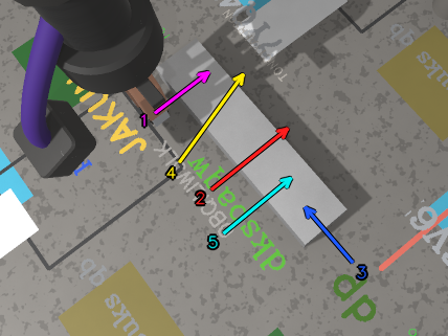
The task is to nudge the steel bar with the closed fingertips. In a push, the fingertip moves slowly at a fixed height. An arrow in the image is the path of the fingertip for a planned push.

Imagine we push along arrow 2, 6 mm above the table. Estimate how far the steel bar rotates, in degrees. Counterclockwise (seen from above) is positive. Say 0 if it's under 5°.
30
